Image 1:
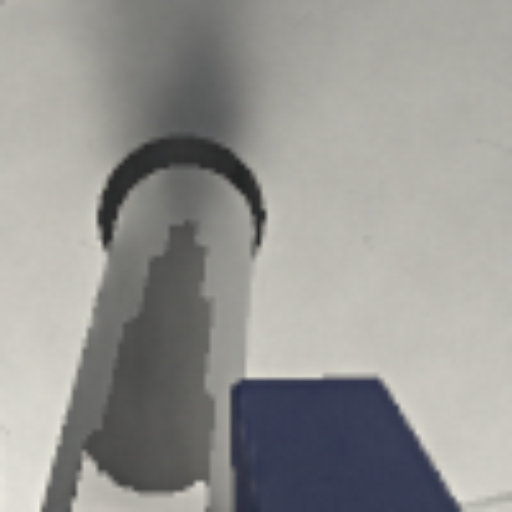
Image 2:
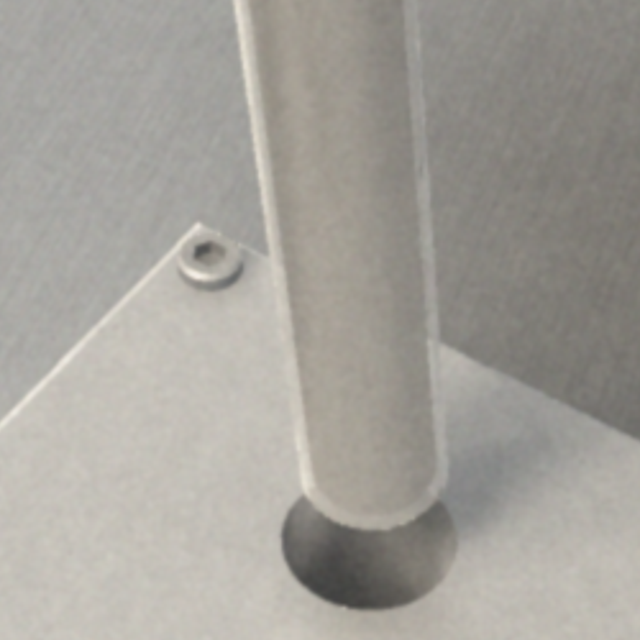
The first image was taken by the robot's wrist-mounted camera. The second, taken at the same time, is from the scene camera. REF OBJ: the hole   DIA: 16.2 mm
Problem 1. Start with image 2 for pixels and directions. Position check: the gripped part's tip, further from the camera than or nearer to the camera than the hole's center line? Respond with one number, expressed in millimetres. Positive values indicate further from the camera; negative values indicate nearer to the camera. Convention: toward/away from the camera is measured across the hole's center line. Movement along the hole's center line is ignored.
0.2

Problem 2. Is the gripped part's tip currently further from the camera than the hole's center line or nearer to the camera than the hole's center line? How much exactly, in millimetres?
Further, 0.2 mm

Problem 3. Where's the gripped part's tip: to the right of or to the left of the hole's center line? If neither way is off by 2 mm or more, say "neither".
neither

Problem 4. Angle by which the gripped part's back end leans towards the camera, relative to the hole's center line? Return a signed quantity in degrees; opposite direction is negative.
0

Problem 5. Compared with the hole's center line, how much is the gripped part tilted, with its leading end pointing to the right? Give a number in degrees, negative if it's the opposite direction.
6
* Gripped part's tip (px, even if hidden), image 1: (185, 231)
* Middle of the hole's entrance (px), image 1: (181, 218)
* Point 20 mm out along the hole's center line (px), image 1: (189, 260)
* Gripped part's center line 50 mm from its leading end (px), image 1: (158, 397)
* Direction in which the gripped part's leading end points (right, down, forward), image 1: [0.03, -0.33, 0.94]
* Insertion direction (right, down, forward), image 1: [-0.04, -0.27, 0.96]
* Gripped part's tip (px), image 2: (375, 478)
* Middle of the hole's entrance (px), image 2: (369, 539)
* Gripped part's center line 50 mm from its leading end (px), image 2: (329, 41)
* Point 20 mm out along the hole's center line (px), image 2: (375, 395)
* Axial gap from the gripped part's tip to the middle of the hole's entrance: 8.6 mm
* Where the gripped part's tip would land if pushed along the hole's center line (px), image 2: (372, 537)
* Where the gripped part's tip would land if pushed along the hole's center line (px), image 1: (182, 214)

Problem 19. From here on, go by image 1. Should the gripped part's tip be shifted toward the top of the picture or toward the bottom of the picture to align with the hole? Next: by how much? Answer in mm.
Down, 0.4 mm
